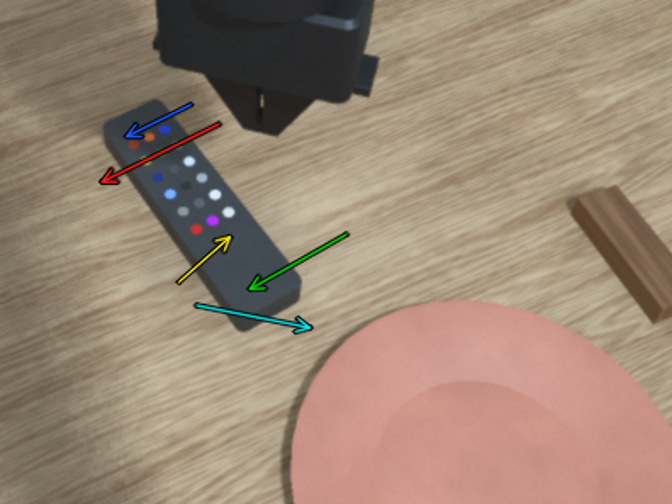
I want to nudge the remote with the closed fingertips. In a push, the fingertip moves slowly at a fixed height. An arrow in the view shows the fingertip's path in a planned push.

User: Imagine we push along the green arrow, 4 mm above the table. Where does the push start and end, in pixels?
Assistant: From (346, 234) to (250, 289)

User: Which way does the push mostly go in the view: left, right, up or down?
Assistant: left

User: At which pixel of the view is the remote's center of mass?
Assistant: (196, 207)

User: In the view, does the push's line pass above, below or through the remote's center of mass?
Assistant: Below it

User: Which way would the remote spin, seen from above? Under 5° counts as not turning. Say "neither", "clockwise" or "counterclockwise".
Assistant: clockwise
